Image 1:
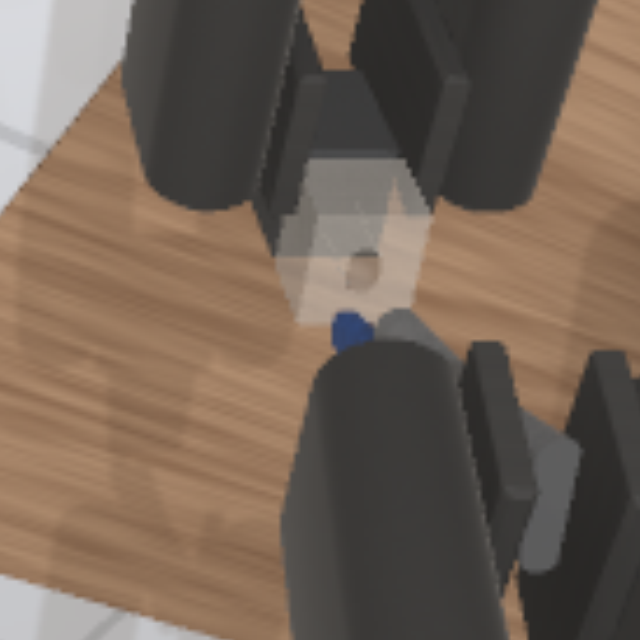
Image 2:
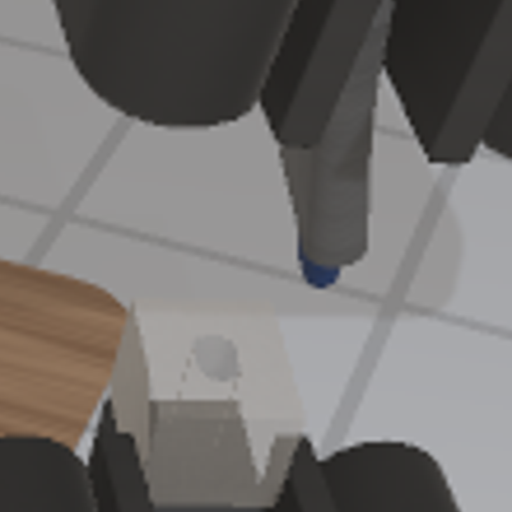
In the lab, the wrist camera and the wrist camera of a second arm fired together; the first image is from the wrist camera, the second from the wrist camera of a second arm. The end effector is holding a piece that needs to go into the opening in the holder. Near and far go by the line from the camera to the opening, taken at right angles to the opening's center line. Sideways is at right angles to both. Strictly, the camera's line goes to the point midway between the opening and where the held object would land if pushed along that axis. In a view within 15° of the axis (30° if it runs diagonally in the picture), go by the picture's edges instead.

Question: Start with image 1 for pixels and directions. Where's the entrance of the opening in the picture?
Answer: [363, 270]

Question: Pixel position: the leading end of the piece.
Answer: [341, 327]

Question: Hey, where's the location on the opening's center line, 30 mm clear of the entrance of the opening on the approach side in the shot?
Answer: [471, 522]

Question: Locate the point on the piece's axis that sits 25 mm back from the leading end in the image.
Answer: [527, 486]

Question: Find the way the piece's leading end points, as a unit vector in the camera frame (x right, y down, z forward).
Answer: [-0.31, -0.41, 0.86]

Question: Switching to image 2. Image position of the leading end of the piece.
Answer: [318, 269]

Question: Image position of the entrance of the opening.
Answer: [217, 357]

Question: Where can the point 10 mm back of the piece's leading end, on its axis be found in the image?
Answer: [325, 169]

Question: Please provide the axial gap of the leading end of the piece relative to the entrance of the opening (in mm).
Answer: 8.6 mm

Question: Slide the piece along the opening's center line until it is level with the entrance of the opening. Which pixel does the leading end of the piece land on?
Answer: [283, 368]

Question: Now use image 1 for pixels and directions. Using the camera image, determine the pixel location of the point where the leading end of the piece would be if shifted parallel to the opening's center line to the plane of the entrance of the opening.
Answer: [315, 262]

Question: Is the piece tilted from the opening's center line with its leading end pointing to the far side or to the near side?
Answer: far side

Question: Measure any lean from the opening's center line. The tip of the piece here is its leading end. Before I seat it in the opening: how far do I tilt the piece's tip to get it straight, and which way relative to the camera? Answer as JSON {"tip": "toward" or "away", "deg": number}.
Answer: {"tip": "toward", "deg": 3}

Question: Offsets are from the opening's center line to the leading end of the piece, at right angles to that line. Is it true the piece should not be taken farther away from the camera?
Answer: No

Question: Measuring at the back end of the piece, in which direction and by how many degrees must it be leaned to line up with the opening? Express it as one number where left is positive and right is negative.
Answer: +17°

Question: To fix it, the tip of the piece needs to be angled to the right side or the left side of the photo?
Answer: It needs to be angled to the right side.

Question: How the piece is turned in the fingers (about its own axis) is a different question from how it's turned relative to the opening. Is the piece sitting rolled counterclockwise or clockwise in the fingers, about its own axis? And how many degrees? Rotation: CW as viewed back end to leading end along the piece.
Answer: counterclockwise, 3 deg

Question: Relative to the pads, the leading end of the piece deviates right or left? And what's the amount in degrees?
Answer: left, 21 deg

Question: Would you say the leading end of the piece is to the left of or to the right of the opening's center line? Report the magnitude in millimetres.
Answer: left, 3.2 mm

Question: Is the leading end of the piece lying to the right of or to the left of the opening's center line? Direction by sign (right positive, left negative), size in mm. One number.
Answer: -3.2
